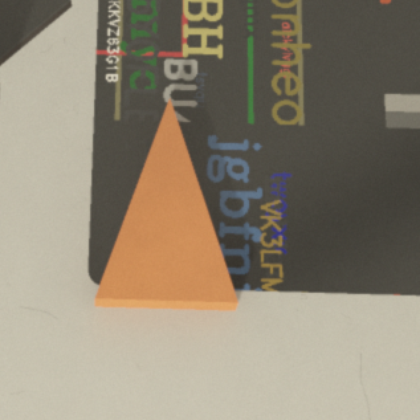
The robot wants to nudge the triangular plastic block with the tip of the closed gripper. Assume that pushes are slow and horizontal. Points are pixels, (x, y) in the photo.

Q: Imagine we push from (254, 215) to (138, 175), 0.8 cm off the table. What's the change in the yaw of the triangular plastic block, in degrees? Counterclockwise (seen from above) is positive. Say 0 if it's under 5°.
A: 40

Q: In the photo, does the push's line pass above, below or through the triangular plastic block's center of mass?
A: Above it

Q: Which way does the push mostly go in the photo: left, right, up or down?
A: left
